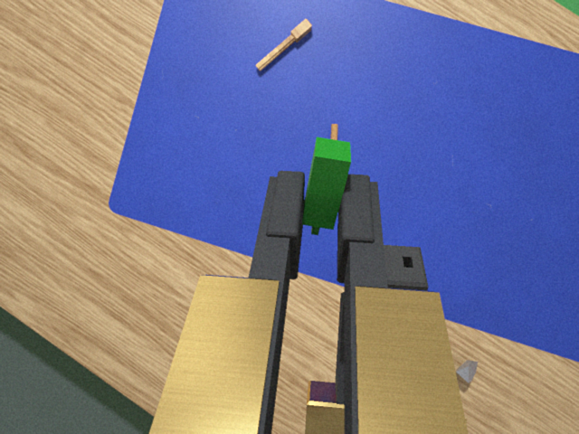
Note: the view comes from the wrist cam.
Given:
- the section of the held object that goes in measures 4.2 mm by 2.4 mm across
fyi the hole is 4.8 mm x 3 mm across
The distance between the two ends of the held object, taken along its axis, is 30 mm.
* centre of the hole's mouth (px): (407, 261)
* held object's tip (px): (314, 230)
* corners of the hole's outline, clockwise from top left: (402, 256), (411, 256), (413, 267), (404, 266)
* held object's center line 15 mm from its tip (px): (323, 193)
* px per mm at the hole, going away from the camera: 2.2
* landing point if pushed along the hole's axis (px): (313, 253)

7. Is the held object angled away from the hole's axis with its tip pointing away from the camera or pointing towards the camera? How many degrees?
5° towards

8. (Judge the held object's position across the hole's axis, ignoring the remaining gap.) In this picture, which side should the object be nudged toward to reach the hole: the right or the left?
It should be nudged toward the right.

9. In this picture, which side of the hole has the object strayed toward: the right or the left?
It has strayed toward the left.

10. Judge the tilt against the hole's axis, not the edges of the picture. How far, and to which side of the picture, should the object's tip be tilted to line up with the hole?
7° to the right

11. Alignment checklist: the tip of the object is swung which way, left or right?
left

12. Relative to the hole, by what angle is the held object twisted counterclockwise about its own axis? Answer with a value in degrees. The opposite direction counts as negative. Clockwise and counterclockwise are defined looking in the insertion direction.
0
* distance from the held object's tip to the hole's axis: 31.3 mm
